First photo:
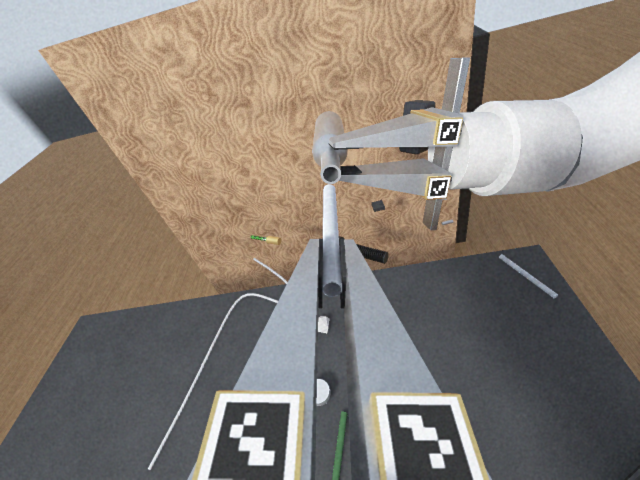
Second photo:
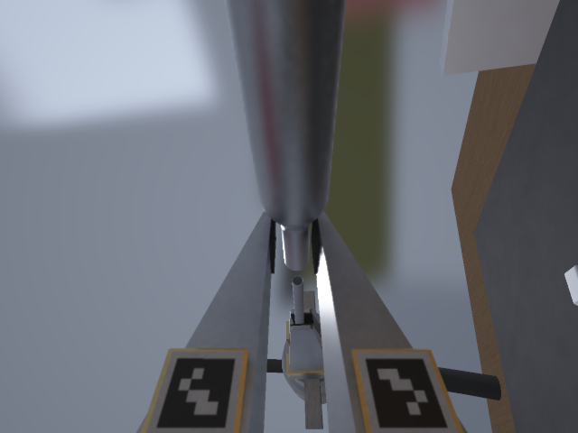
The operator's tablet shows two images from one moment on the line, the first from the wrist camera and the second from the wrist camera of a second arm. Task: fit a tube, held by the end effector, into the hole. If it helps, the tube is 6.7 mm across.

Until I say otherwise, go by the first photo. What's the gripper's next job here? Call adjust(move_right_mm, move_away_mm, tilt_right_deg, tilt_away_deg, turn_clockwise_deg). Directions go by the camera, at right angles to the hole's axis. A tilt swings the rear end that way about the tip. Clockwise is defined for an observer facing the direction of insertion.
adjust(1.1, 0.1, 0, 0, 0)
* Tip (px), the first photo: (329, 189)
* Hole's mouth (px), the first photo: (330, 174)
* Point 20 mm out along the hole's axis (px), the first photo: (331, 186)
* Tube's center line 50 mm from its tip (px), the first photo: (330, 235)
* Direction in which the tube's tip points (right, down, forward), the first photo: [0.01, -0.53, 0.85]
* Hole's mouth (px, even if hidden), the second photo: (296, 259)
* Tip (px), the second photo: (297, 280)
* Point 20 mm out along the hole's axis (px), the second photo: (297, 278)
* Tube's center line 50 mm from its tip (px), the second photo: (299, 313)
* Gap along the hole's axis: 25.0 mm
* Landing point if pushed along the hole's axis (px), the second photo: (296, 258)
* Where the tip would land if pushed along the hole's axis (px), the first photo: (329, 174)
